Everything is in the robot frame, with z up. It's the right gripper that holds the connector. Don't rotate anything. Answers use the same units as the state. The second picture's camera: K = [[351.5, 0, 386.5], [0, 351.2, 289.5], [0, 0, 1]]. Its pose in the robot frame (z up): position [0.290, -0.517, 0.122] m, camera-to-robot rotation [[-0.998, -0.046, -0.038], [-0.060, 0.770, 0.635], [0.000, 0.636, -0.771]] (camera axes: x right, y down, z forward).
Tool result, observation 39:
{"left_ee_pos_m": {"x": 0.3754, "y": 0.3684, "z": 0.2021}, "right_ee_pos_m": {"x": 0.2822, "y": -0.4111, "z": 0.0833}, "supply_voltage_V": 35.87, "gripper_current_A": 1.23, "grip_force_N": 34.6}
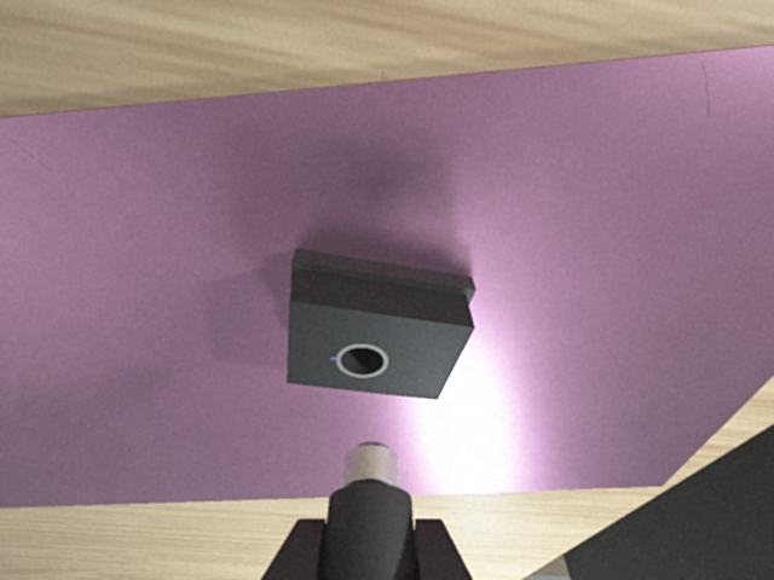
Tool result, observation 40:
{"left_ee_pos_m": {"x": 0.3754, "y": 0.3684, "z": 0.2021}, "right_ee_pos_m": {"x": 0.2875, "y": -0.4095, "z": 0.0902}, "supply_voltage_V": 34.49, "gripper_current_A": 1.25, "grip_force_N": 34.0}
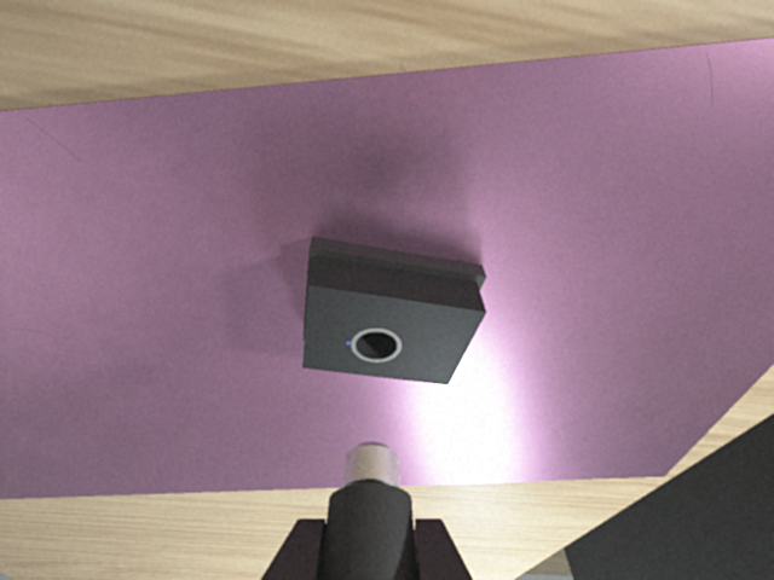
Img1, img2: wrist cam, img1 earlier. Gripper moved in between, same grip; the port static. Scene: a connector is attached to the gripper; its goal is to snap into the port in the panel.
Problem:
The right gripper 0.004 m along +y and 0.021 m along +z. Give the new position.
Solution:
{"x": 0.2875, "y": -0.4055, "z": 0.1112}
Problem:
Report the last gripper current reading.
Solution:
1.25 A
